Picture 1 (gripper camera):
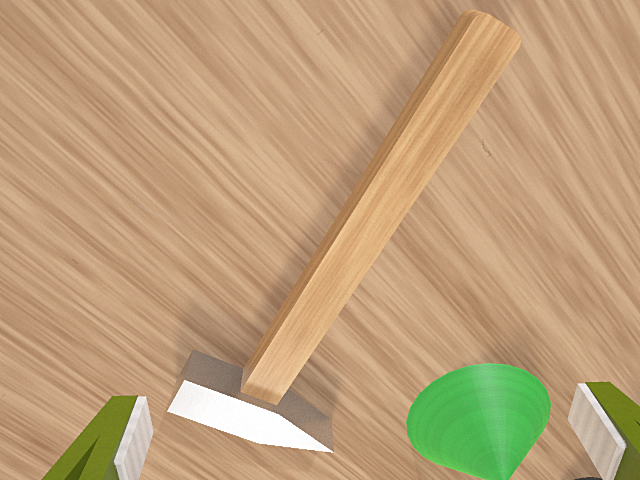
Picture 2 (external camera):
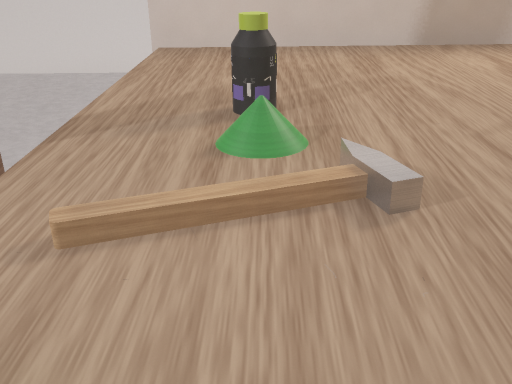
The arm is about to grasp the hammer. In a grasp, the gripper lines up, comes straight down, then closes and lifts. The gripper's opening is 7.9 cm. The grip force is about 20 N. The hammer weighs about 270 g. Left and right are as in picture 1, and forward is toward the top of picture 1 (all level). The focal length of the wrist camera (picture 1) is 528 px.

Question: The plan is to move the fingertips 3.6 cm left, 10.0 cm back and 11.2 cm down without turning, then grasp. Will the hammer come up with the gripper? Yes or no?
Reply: No
